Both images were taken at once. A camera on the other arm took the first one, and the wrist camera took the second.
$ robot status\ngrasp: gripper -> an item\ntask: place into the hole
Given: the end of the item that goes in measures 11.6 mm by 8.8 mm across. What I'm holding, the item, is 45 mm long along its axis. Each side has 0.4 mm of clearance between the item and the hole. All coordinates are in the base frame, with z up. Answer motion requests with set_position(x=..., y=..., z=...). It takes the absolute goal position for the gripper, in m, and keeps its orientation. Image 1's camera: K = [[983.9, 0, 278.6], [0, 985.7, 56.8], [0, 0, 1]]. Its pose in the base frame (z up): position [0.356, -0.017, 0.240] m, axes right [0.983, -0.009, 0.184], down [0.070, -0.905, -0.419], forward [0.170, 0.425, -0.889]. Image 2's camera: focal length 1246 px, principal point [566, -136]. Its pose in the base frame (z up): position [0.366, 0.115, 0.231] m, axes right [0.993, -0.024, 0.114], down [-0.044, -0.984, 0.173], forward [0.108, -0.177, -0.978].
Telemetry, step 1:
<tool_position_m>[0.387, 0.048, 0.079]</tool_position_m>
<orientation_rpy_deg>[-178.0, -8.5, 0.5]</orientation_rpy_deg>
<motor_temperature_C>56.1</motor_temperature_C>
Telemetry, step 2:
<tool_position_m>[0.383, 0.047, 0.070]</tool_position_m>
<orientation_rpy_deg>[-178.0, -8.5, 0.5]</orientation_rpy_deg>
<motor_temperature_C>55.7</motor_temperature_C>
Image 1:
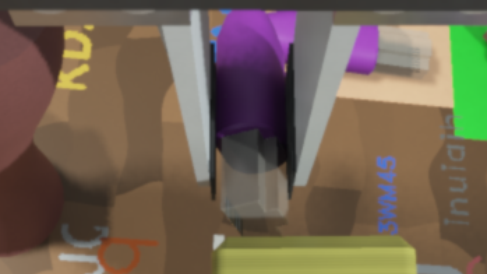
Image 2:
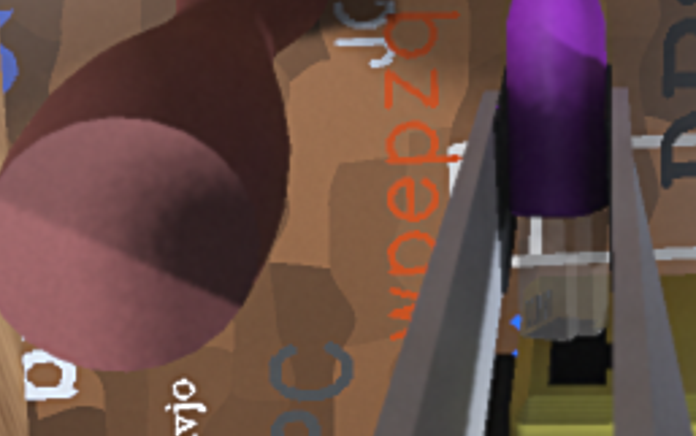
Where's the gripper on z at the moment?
0.070
